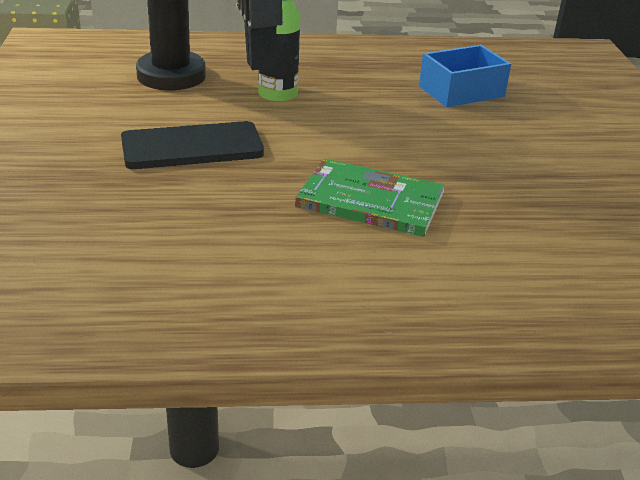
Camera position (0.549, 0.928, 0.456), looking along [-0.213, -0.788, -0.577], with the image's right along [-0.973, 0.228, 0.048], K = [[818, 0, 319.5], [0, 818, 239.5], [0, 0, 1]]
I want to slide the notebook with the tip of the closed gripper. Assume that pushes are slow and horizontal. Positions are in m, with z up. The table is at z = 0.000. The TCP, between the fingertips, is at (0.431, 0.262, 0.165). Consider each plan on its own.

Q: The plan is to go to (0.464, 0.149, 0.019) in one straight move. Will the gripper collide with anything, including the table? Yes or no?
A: No

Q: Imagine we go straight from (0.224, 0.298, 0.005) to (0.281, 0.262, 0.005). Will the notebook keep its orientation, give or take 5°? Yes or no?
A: Yes

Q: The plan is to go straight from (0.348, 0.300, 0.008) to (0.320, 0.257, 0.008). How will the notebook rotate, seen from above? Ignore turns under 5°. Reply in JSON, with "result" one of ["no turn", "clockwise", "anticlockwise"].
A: {"result": "no turn"}

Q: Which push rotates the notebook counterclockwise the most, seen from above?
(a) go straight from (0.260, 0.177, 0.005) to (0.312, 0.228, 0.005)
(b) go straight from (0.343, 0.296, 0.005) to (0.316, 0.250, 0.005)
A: (a)

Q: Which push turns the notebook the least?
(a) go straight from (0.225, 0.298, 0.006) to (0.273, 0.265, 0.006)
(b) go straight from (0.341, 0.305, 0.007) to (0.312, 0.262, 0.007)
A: (a)

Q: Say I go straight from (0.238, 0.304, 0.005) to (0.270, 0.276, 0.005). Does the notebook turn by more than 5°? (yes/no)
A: no

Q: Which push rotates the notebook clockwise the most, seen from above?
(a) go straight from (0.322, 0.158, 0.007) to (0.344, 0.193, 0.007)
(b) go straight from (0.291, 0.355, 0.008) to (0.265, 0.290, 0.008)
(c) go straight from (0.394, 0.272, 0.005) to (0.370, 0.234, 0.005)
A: (c)
